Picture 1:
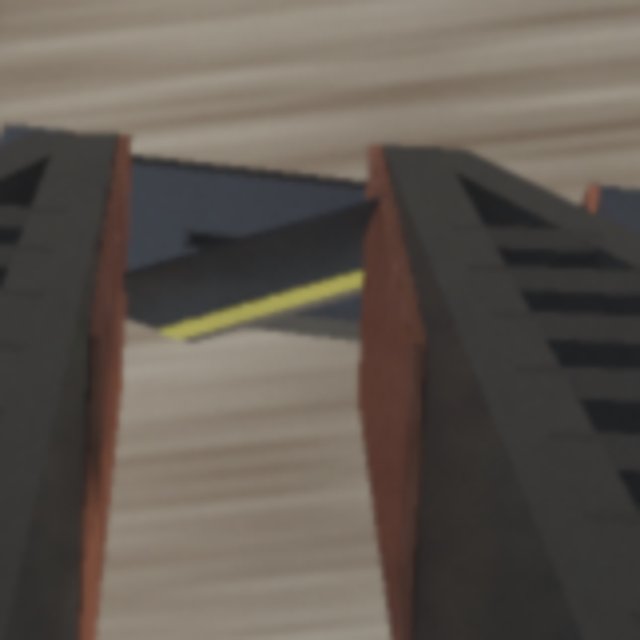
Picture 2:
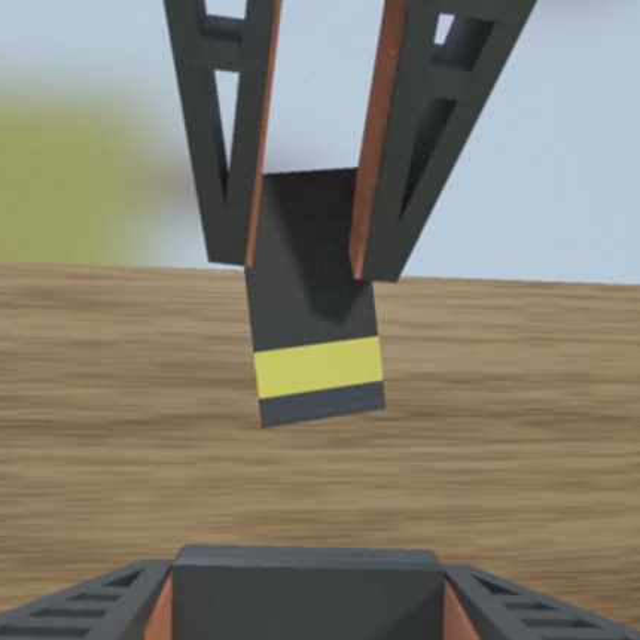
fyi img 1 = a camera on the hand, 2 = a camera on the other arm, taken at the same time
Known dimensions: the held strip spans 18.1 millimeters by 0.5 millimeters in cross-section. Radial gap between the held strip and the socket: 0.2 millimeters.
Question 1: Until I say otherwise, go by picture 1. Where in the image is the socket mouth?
[317, 252]

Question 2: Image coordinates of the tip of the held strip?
[326, 300]

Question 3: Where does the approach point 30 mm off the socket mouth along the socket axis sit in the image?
[299, 190]

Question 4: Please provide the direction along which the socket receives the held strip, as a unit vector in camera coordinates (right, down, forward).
[0.09, 0.34, 0.94]

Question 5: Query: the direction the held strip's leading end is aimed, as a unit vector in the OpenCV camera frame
[0.22, 0.31, 0.93]

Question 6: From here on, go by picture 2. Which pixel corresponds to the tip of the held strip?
[325, 418]

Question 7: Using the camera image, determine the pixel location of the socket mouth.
[307, 554]

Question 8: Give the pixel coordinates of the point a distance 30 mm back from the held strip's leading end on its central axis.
[300, 194]

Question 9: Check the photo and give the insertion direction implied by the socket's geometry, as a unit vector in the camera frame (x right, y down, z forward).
[-0.02, 1.00, 0.05]

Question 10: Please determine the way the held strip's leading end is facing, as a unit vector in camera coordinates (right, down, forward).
[0.11, 0.99, 0.08]

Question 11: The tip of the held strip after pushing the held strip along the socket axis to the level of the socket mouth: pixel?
[322, 563]

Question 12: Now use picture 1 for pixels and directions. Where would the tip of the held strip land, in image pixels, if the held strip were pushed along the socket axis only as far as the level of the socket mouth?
[336, 331]

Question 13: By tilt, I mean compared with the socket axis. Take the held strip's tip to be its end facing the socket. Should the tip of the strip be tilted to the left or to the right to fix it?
The tip should be tilted to the left.

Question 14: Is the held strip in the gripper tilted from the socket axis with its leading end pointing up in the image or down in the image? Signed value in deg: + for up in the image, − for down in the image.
1.2

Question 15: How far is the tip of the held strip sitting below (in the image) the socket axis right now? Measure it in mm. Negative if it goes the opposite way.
5

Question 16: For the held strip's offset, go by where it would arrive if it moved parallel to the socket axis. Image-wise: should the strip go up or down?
Up

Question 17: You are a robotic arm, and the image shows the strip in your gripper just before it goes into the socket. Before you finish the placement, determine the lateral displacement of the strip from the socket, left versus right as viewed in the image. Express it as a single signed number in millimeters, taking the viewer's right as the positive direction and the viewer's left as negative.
+1 mm

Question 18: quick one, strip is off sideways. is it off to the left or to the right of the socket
to the right

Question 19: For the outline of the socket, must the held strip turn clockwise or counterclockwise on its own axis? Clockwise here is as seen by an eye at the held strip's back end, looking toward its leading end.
clockwise

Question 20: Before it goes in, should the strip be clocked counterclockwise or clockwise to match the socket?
clockwise

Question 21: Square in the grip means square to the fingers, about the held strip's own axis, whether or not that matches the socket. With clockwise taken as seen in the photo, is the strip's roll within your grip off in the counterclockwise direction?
Yes

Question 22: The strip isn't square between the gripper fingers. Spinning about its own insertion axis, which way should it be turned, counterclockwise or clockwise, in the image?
clockwise

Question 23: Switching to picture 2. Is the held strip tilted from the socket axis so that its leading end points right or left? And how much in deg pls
right, 7.3 degrees

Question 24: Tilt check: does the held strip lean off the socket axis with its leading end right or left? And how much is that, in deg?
right, 7.3 degrees
